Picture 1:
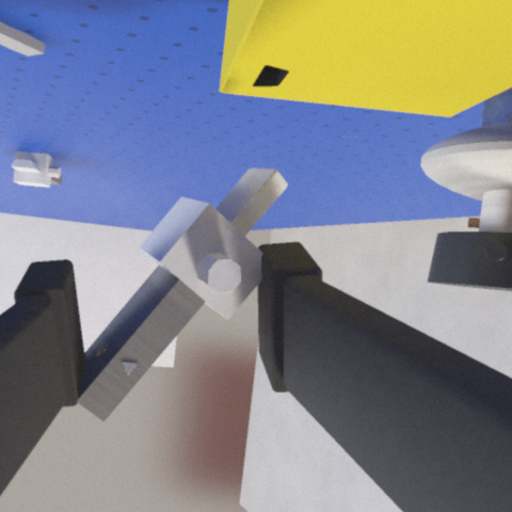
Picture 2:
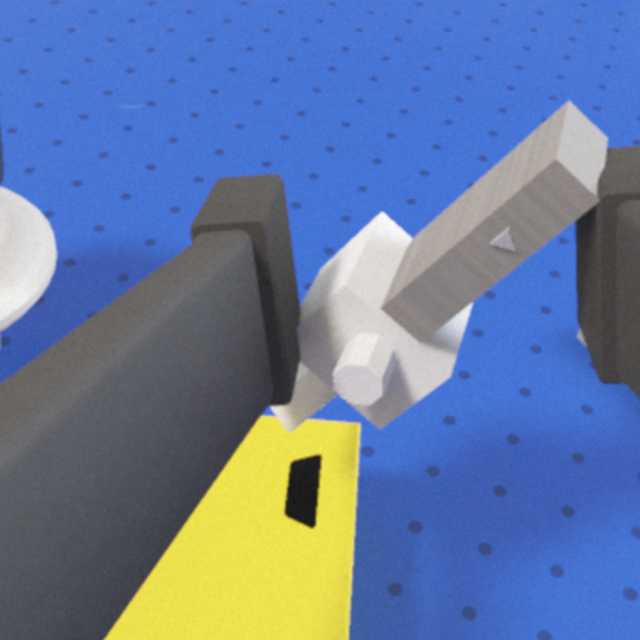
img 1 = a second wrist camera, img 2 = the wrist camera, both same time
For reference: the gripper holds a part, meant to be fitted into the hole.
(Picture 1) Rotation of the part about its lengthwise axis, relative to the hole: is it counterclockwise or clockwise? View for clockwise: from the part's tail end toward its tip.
Clockwise
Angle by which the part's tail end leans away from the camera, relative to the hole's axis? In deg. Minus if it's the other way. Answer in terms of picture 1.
-7
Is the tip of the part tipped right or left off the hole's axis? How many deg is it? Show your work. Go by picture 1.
Tip at (270, 176)
50 mm back along its center line: (123, 350)
If it were straight, that would be at (244, 401)
The difference has a component of 123.9 px left
At about 4.5 px/mm, that's 123.9 / 4.5 = 27.5 mm
Its tail end leans asin(27.5 / 50) = 33° that way, so its tip points right
Answer: Right, 33°
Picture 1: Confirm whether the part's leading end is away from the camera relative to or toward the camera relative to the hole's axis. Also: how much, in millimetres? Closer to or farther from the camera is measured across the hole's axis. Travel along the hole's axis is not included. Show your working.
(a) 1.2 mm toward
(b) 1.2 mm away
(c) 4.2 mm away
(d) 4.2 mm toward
Picture 1: tip at (270, 176), hole at (270, 77)
Picture 2: tip at (291, 394), hole at (303, 489)
Let g be the gap along the axis, d the offset away from picture 1's camera, and s the offset to the right in picture 1
s ≈ 2.3 mm
In picture 1 it looks 20.2 mm out along the axis: 0.96 g + 0.29 d = 20.2
In picture 2 it looks 14.6 mm out along the axis: 0.58 g + 0.81 d - 0.12 s = 14.6
Solving: g = 19.8 mm, d = 4.2 mm
Answer: c
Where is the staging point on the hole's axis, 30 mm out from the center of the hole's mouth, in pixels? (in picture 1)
(254, 220)
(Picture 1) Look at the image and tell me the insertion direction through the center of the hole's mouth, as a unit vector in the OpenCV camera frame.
[0.10, -0.99, -0.06]
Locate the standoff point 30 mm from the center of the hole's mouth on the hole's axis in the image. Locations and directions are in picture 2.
(311, 369)
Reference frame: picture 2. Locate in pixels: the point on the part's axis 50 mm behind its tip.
(510, 209)
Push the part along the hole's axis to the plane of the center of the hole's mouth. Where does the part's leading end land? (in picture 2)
(287, 470)
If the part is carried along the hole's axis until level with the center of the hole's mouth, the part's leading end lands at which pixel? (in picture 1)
(281, 84)
